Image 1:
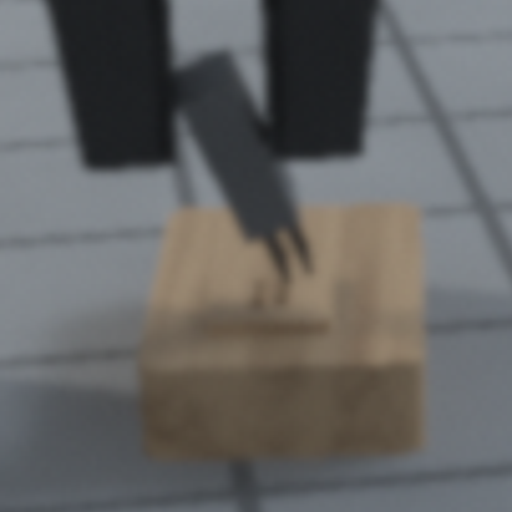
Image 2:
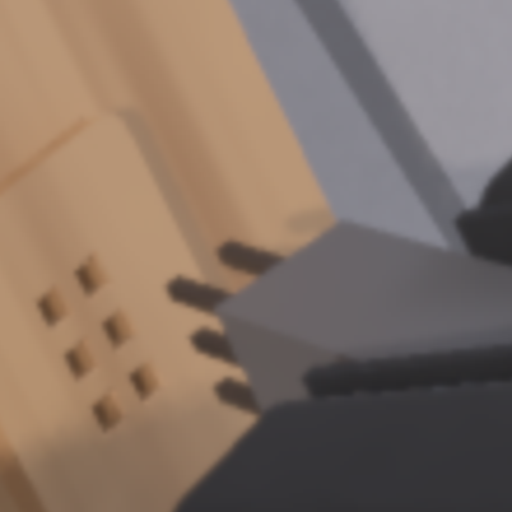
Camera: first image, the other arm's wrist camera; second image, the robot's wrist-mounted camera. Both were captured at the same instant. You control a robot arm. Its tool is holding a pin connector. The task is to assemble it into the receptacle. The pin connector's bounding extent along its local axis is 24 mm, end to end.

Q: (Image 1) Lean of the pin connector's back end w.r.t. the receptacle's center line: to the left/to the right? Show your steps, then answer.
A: Tip at (298, 265)
20 mm back along its center line: (219, 110)
If it were straight, that would be at (290, 83)
The difference has a component of 71.9 px to the left
At about 9.91 px/mm, that's 71.9 / 9.91 = 7.3 mm
Its back end leans asin(7.3 / 20) = 21° that way, so its tip points to the right
Answer: left

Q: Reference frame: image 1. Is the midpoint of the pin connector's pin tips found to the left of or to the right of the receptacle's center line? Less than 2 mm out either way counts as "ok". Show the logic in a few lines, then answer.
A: Tip at (298, 265), receptacle at (270, 293)
Gap along the axis ≈ 3.6 mm
Pushed straight in, it lands at (299, 297)
Its miss has a component of 28.8 px to the right
Scale that way ≈ 9.52 px/mm
Offset = 28.8 / 9.52 = 3.0 mm
Answer: right

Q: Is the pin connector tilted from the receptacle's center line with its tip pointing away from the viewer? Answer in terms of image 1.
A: yes

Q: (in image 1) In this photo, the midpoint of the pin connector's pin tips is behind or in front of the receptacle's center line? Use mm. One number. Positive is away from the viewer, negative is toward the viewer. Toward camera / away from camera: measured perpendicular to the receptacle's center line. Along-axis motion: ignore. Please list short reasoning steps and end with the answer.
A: Image 1: tip at (298, 265), receptacle at (270, 293)
Image 2: tip at (224, 321), receptacle at (101, 345)
Let g be the gap along the axis, d the offset away from image 1's camera, and s the offset to the right in image 1
s ≈ 3.0 mm
In image 1 it looks 2.8 mm out along the axis: 0.92 g + 0.38 d = 2.8
In image 2 it looks 0.0 mm across the axis (down is positive): -0.9 d - 0.43 s = 0.0
Solving: g = 3.6 mm, d = -1.4 mm
Answer: -1.4

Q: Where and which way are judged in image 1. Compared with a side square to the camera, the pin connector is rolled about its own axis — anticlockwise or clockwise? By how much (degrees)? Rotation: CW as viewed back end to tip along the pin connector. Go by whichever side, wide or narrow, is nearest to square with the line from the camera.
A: Can't tell exactly from this view: somewhere between 17 degrees clockwise and 25 degrees anticlockwise. A closer look or another angle would help.

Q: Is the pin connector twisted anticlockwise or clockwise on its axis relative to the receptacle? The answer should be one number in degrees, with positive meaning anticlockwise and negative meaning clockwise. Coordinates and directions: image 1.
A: +4

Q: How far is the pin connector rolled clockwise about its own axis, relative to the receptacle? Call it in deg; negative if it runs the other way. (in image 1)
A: -4
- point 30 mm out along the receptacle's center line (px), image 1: (258, 20)
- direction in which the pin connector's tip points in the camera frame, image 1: [0.35, 0.79, 0.51]
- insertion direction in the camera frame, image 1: [0.00, 0.93, 0.36]
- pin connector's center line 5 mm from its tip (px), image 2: (292, 345)
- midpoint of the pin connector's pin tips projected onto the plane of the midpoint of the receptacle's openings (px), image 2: (161, 333)

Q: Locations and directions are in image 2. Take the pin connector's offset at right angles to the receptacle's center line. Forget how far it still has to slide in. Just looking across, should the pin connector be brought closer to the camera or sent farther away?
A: closer

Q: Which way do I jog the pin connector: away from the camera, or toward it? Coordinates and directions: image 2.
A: toward
